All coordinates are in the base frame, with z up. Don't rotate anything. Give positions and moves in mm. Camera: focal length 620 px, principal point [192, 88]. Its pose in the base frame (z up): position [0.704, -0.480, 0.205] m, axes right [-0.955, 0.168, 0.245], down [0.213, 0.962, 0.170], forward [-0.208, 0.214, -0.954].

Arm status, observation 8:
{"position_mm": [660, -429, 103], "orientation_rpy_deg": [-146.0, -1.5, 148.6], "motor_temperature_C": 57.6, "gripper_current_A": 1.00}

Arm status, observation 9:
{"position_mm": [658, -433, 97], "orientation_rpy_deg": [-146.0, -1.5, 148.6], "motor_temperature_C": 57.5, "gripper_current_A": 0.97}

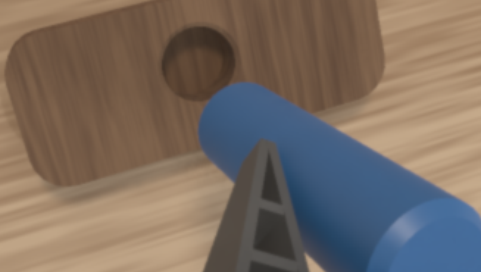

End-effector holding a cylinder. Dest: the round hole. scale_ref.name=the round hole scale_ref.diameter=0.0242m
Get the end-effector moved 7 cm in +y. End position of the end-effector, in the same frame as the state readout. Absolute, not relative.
[658, -363, 97]

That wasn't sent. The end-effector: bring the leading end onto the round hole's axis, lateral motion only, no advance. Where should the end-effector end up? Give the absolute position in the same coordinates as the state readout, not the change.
[654, -441, 97]

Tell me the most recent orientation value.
[-146.0, -1.5, 148.6]
